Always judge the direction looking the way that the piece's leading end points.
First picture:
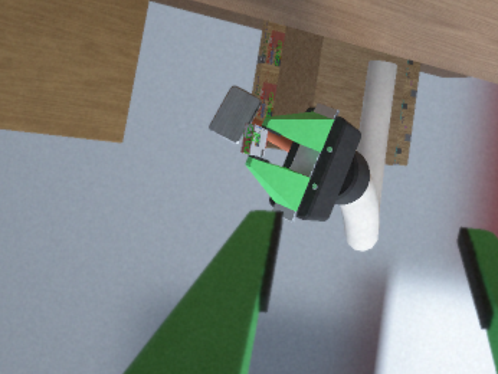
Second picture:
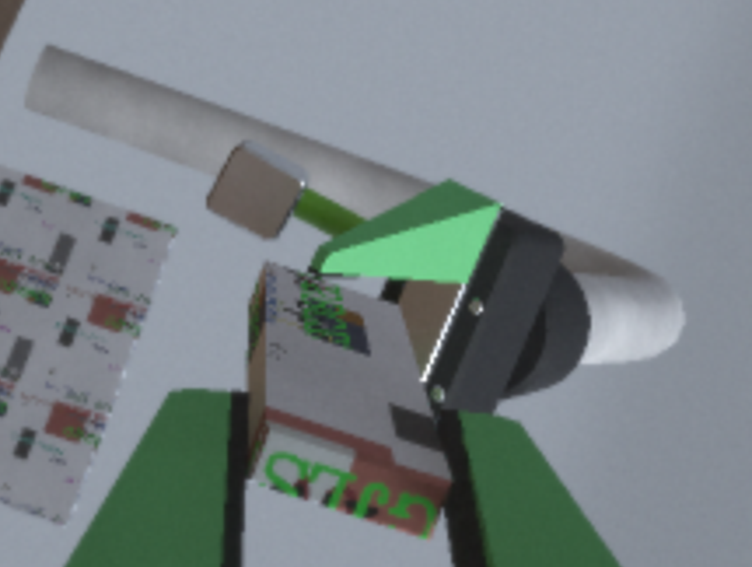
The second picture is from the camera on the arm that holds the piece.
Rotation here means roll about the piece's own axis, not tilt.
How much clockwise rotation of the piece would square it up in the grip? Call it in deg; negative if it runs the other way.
-14
